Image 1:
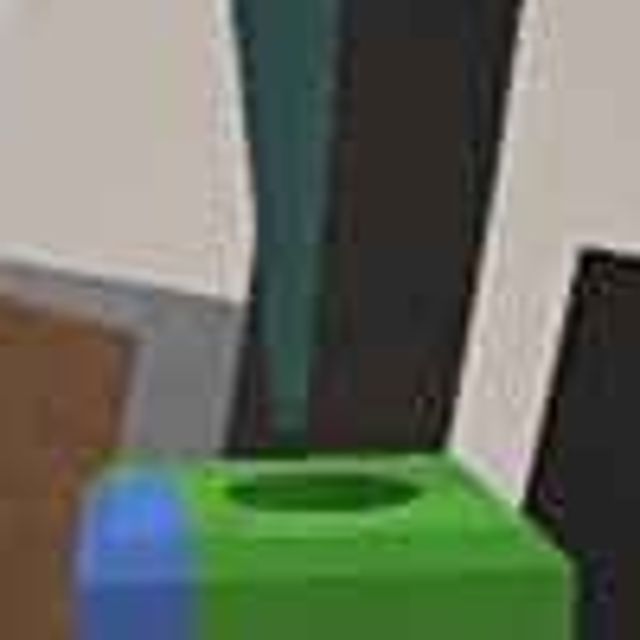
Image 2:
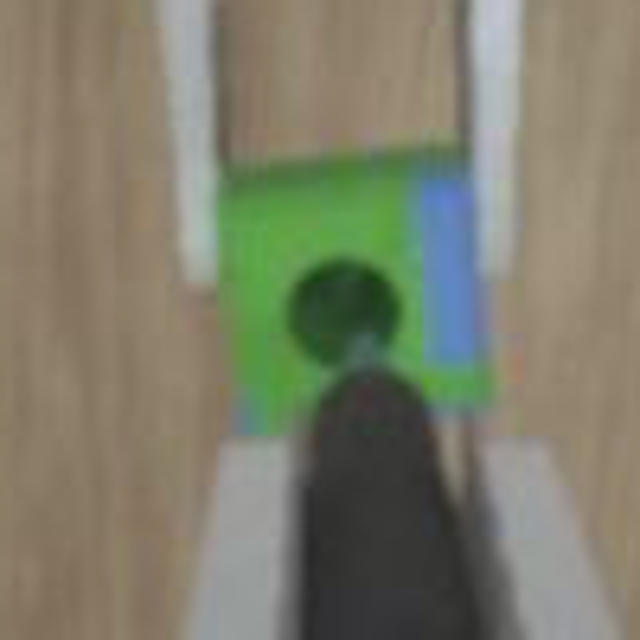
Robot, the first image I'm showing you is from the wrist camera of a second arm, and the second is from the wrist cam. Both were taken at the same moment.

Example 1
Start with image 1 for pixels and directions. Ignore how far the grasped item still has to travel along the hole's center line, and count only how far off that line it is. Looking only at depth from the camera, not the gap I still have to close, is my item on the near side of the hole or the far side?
It's on the far side.

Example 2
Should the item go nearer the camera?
Yes

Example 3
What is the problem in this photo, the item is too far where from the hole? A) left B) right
A

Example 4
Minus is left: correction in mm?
2 mm
